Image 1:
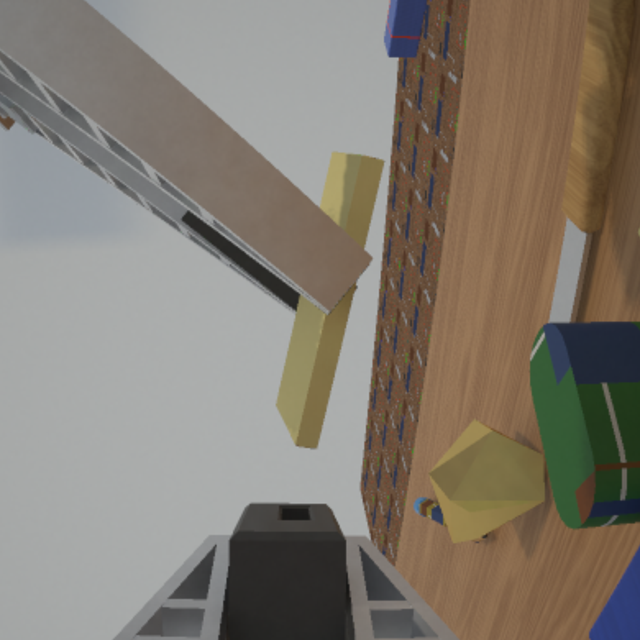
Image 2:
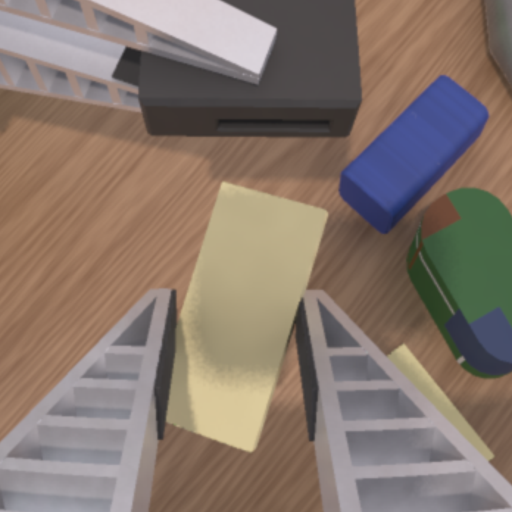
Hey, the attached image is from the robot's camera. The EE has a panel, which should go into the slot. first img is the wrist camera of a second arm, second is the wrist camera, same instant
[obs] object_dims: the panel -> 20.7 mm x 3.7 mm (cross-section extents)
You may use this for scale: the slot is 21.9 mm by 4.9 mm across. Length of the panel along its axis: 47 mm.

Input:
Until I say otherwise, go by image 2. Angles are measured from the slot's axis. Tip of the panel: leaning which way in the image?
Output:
Right
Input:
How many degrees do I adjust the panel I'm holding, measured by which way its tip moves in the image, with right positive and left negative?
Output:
-17°
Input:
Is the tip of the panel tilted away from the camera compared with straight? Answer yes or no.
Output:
no
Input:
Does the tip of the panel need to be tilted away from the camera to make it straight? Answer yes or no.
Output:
yes
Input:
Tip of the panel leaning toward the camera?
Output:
Yes
